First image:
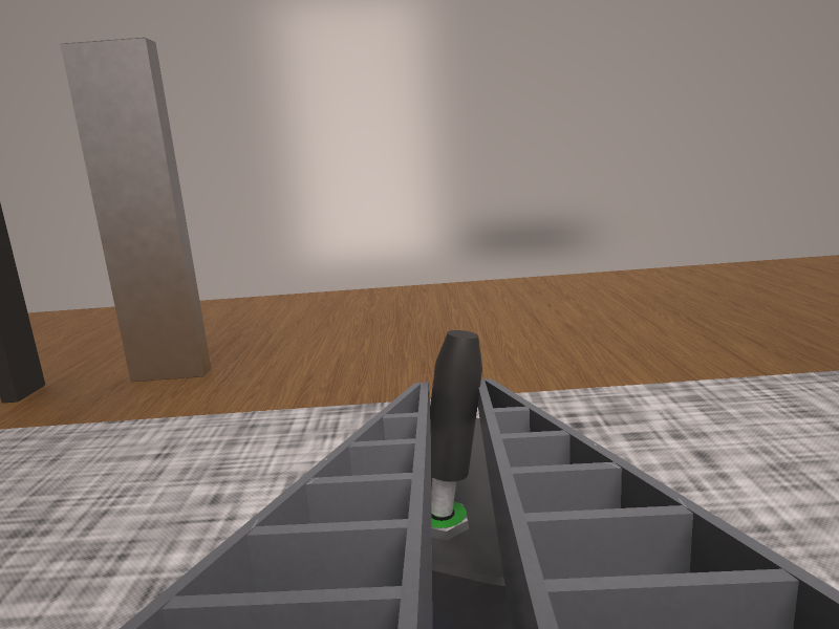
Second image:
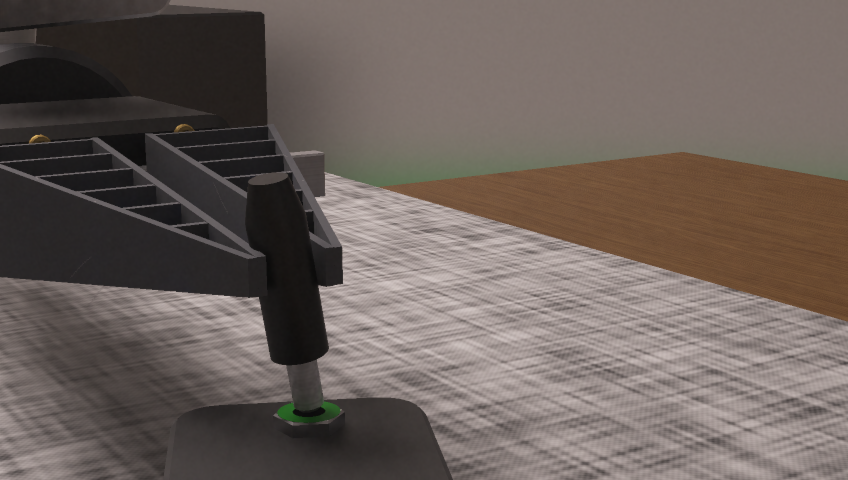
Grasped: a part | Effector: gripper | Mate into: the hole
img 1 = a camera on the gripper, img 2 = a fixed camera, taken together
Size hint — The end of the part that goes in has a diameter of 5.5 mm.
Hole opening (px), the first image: (442, 513)
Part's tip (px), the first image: (440, 513)
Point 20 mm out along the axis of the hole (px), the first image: (436, 435)
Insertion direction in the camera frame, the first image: [0.07, 0.96, 0.26]
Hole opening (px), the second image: (309, 411)
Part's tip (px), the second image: (309, 407)
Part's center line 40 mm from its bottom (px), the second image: (271, 197)
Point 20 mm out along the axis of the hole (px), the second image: (306, 303)
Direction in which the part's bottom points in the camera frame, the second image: [0.13, 0.93, 0.33]
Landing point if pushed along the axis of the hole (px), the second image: (309, 410)
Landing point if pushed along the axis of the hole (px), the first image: (440, 515)
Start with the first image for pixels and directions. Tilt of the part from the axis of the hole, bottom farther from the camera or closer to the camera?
Closer
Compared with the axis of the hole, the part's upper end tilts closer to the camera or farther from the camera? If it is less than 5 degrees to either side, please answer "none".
none
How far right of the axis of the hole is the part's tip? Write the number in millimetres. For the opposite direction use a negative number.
-0.4
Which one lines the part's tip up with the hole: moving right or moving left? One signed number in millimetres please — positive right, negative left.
0.4
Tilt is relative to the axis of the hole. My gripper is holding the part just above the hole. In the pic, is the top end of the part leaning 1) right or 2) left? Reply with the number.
1
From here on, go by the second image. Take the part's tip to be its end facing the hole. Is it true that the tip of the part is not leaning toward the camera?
Yes
